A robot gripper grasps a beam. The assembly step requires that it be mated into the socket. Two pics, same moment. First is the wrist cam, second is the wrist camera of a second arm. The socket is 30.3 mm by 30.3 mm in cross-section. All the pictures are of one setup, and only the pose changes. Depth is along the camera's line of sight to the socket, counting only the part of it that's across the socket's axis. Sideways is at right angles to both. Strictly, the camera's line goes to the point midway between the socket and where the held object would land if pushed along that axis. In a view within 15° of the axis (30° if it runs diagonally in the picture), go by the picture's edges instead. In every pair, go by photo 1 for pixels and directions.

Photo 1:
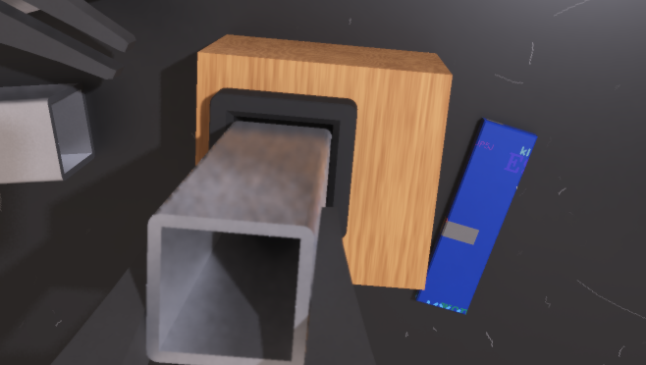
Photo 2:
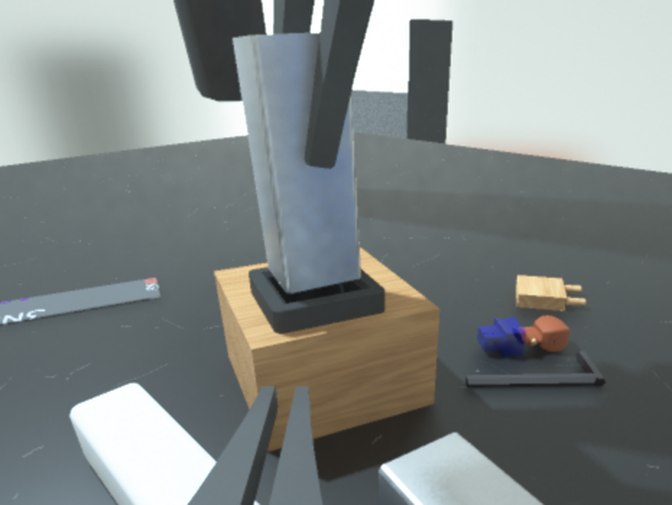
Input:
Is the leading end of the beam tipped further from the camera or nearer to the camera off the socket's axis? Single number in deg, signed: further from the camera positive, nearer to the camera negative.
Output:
2
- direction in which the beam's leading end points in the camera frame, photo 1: [-0.01, -0.24, 0.97]

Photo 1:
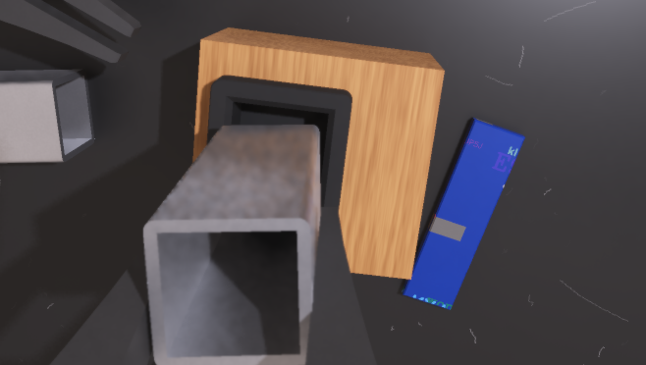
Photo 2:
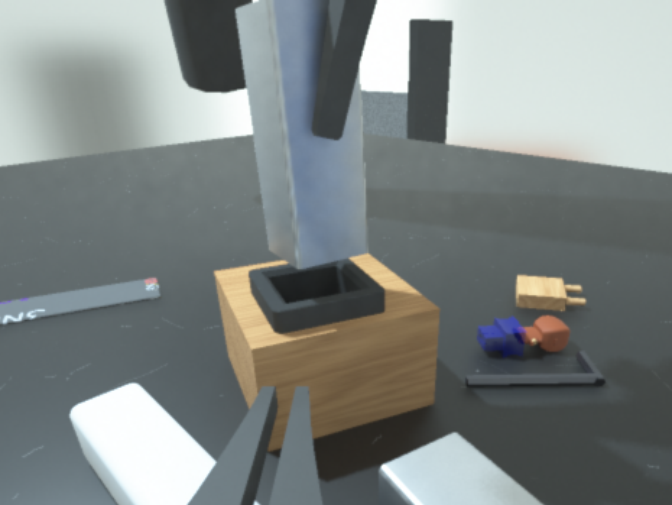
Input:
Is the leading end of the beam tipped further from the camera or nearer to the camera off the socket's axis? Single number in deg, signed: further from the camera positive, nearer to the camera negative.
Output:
2
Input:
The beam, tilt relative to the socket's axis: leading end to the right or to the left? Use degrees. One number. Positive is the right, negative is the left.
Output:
-2
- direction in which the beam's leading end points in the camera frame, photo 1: [-0.04, -0.24, 0.97]

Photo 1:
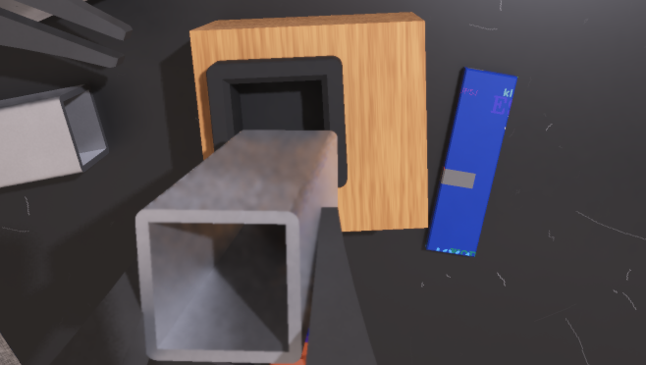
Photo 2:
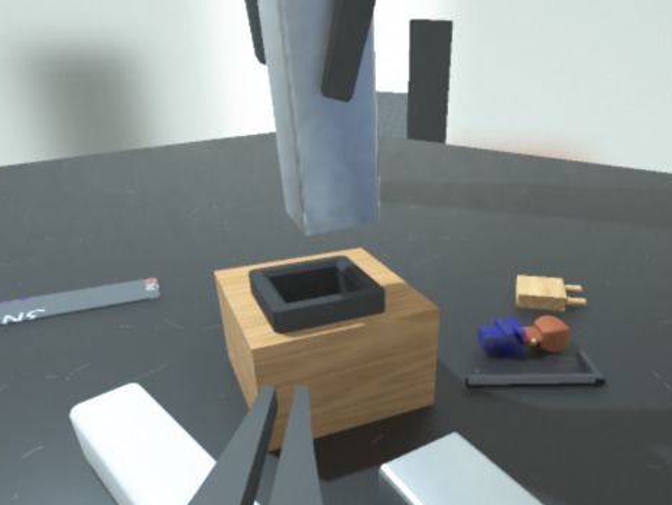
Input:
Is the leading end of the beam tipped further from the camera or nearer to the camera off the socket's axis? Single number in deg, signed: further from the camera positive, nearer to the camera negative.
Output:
2
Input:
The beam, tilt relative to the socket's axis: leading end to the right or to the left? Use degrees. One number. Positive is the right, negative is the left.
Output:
5
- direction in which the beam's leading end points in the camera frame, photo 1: [0.05, -0.20, 0.98]

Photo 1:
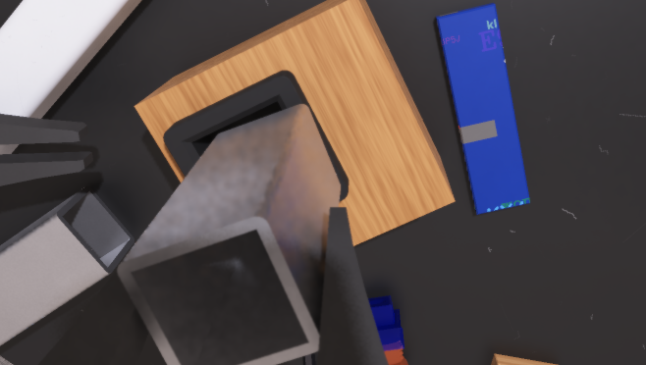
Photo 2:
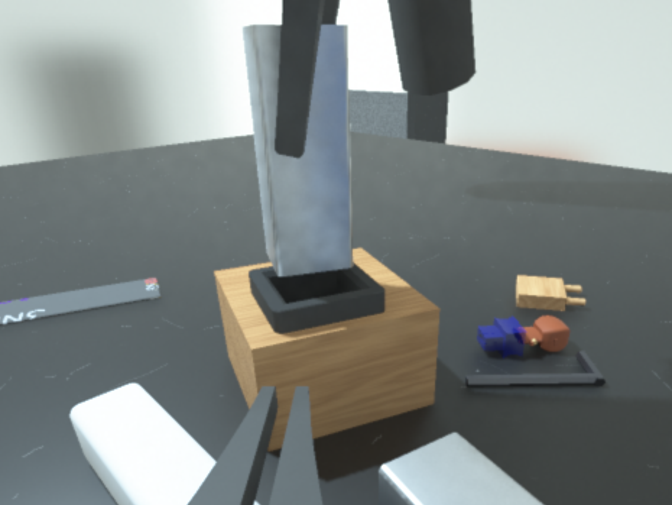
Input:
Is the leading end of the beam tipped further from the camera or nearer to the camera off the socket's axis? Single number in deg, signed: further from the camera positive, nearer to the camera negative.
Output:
-1
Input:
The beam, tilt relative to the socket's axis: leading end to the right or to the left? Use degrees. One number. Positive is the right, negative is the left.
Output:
0
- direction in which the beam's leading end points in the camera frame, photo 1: [0.01, -0.31, 0.95]

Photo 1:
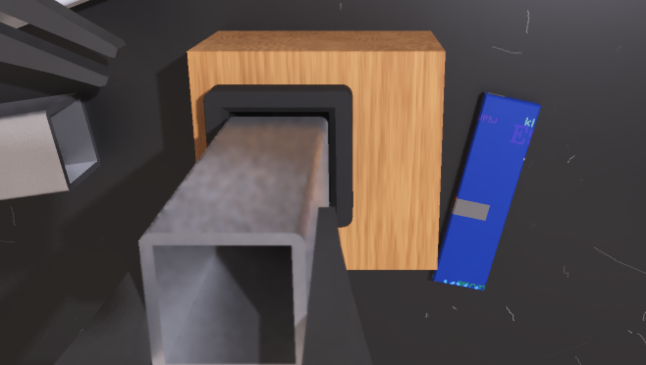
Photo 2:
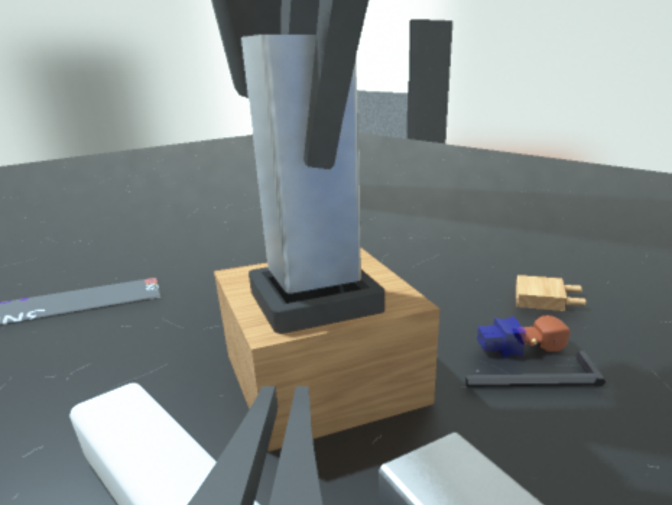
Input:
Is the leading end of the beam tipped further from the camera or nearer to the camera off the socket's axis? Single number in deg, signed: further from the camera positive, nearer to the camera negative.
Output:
0
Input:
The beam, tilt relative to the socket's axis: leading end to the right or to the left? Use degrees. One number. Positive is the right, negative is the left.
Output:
0
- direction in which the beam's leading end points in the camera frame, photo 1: [0.00, -0.30, 0.95]
